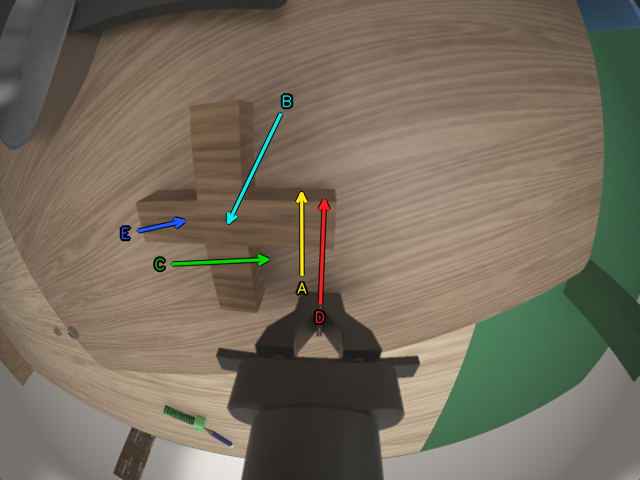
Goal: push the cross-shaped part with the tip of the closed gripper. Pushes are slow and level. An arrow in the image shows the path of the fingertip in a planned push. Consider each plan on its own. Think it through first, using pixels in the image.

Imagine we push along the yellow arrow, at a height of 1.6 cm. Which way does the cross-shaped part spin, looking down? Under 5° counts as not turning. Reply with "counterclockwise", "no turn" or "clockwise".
Center of mass: (230, 215)
Path: (302, 274) to (301, 193)
Looking along the push, its line passes 3.8 cm right of the center of mass.
Pushing on the right turns it counterclockwise.
Answer: counterclockwise

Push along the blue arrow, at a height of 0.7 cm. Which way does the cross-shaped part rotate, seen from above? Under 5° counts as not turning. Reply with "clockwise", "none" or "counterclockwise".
Center of mass: (230, 215)
Path: (138, 230) to (183, 221)
Looking along the push, its line passes 0.1 cm left of the center of mass.
That leaves almost no lever to turn it.
Answer: none
